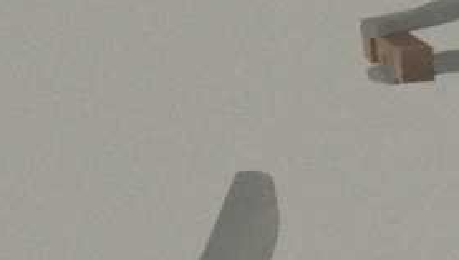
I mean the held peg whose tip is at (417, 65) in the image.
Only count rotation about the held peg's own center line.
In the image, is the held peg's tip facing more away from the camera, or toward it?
Toward
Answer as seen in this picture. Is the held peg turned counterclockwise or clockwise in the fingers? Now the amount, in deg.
Clockwise, 5°
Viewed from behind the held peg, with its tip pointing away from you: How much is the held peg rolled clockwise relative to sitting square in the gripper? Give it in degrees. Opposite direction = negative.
-5
